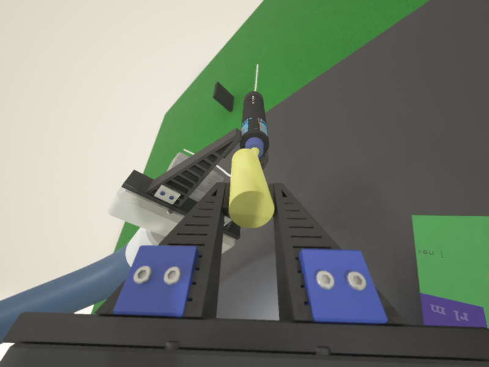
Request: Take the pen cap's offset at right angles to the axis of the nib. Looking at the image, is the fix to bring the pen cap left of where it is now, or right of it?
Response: The fix is to bring it right.

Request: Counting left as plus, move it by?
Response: -6 mm

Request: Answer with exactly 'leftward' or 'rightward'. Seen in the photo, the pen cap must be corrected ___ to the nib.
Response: rightward

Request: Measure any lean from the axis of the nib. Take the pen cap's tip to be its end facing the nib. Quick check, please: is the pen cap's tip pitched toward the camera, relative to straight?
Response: No

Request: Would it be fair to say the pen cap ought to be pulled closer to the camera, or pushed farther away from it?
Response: pulled

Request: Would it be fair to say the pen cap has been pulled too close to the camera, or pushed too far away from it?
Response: pushed

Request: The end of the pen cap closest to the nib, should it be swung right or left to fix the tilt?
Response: It should be swung right.
